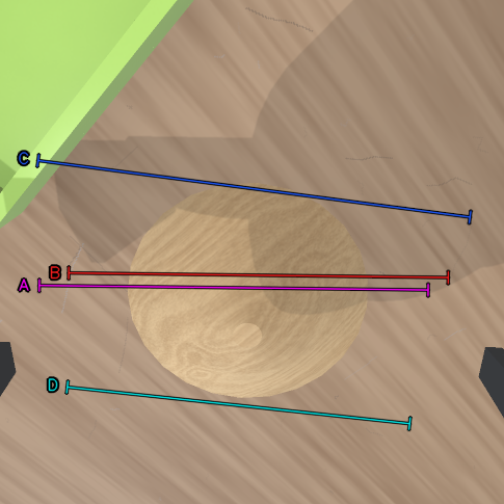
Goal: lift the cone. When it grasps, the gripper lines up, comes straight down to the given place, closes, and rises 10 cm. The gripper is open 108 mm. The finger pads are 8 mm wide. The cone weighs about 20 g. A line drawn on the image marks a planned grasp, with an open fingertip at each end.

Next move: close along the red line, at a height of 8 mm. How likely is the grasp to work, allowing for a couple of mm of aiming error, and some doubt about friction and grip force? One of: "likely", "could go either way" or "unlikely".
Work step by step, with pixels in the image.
Open fingertips: (68, 272) and (448, 277)
Way in: clear.
The fingers overlap it by 10 mm from their tips.
They meet a corner or a slope.
That's too steep for friction to hold.
Answer: unlikely
